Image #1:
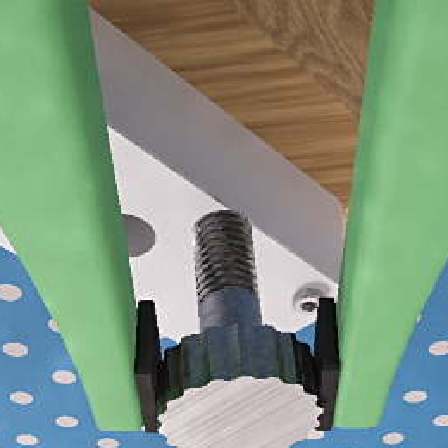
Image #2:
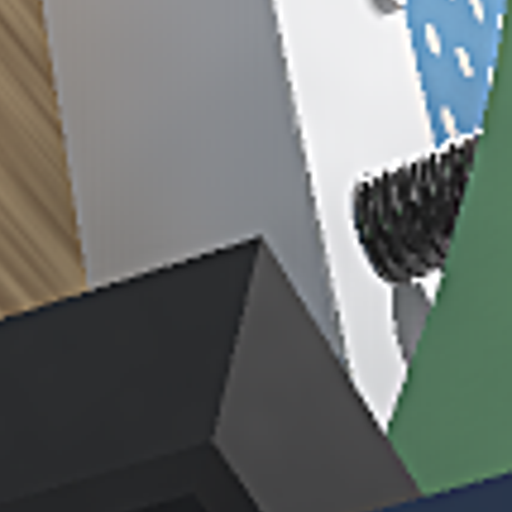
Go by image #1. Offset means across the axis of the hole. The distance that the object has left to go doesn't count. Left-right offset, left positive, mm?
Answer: -13 mm

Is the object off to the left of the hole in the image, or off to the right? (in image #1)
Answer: It's off to the right.

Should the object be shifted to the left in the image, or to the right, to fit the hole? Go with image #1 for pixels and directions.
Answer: It should be shifted to the left.

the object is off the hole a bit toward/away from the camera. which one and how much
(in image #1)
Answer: toward, 7 mm

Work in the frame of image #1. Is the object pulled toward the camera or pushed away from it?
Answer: pulled

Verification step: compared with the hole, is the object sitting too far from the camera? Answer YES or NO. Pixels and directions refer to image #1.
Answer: NO

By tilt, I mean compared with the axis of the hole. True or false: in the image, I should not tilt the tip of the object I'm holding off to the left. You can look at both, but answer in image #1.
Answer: True

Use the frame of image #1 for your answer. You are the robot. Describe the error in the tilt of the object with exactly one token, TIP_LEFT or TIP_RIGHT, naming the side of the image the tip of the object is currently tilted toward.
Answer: TIP_LEFT

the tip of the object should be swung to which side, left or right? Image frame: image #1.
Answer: right
